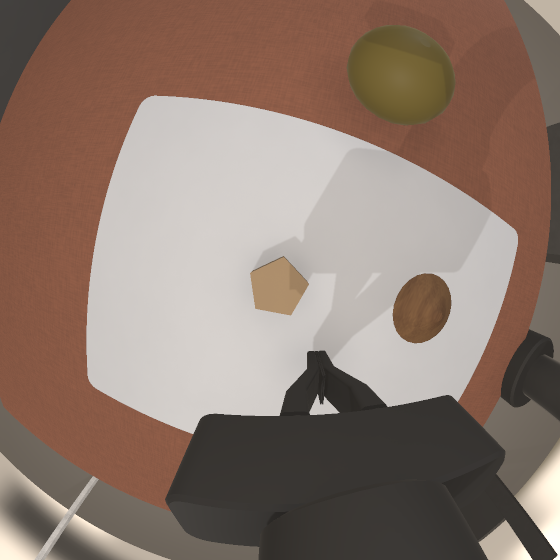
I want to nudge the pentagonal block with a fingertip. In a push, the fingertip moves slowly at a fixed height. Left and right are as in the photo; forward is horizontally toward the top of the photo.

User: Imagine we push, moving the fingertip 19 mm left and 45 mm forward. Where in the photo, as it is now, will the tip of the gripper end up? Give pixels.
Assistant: (289, 303)

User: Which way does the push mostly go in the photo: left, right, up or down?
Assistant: up

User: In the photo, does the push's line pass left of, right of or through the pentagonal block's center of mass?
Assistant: Through it

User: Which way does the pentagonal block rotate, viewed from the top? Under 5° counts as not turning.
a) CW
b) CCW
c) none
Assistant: c
